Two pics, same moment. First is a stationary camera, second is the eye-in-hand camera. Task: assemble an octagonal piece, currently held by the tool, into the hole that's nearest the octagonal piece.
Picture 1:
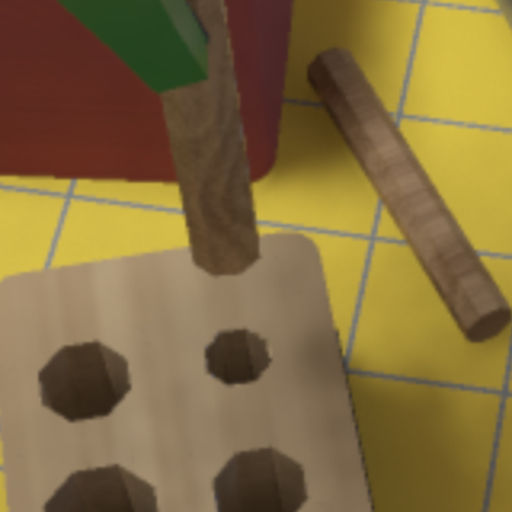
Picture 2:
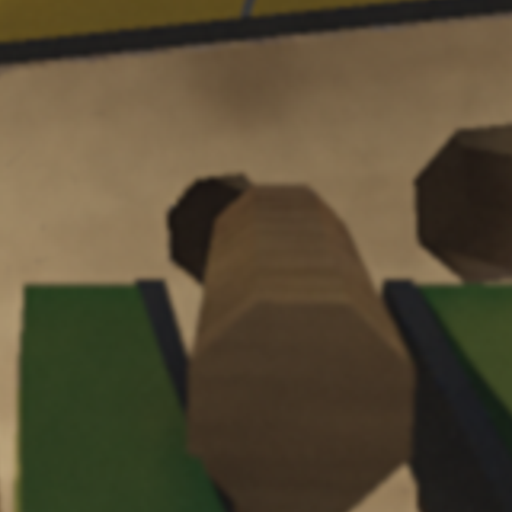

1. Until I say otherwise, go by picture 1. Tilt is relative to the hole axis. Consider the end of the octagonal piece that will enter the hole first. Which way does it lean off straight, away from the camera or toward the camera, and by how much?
Toward the camera, 10°

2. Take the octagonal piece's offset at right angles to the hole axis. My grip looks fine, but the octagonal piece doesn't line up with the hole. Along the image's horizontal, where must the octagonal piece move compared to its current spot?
To the left of it.

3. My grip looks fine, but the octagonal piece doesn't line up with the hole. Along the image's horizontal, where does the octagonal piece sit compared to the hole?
To the right of it.

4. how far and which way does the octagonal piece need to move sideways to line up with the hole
1 mm left
